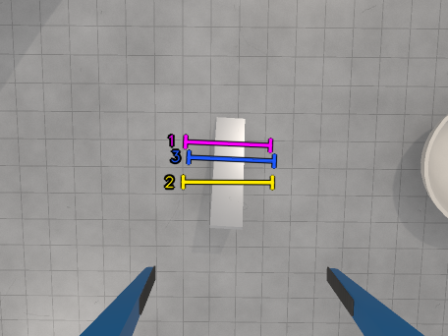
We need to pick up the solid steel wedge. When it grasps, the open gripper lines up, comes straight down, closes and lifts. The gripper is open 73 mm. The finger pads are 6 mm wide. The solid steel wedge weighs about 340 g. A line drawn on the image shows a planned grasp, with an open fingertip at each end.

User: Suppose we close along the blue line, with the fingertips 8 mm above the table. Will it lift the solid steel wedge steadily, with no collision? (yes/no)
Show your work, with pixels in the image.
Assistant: Open fingertips: (188, 157) and (274, 161)
Way in: clear.
The fingers overlap it by 11 mm from their tips.
Width at the pads: 24 mm
Once gripped, the pads press on it head-on.
Weight: about 340 g
Center of mass: (227, 182), 19 mm horizontally from the middle of where it's gripped
The pads can hold that.
Answer: yes
